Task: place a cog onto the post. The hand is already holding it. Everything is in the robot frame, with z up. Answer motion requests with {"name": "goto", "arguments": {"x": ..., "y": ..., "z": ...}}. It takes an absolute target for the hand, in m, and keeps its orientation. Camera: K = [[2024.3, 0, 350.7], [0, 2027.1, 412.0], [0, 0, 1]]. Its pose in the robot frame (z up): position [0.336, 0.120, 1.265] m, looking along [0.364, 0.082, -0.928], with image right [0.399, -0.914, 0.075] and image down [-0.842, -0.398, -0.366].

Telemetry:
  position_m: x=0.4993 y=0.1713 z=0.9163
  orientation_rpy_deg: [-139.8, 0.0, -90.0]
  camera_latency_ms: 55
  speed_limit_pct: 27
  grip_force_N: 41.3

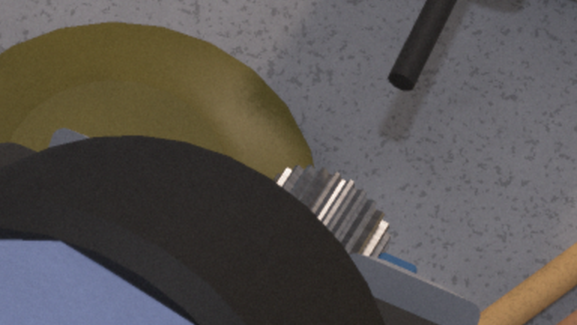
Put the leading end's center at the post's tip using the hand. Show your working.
Now at x=0.4993 y=0.1713 z=0.9163
Move by x=0.0333 y=-0.0008 z=-0.0002
x: 0.4993 + 0.0333 = 0.5326
y: 0.1713 - 0.0008 = 0.1705
z: 0.9163 - 0.0002 = 0.9161
=> {"name": "goto", "arguments": {"x": 0.5326, "y": 0.1705, "z": 0.9161}}
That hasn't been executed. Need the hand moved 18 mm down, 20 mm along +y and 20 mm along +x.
{"name": "goto", "arguments": {"x": 0.5193, "y": 0.1913, "z": 0.8983}}
